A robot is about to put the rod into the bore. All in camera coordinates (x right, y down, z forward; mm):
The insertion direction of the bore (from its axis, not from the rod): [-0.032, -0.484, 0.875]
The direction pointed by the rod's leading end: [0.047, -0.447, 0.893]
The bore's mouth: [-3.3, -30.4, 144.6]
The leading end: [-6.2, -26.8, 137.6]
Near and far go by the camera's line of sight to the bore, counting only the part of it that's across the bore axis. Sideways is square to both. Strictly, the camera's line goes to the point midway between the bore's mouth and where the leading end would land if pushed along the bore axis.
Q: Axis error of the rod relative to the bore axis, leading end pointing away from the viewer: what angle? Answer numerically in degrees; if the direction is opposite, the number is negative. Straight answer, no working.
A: 2
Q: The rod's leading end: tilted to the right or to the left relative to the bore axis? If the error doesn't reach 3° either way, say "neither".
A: Right
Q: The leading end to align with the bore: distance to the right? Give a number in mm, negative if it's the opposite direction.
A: 3.1
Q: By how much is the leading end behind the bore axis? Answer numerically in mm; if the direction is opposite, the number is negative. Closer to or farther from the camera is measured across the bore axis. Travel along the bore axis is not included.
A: -0.3
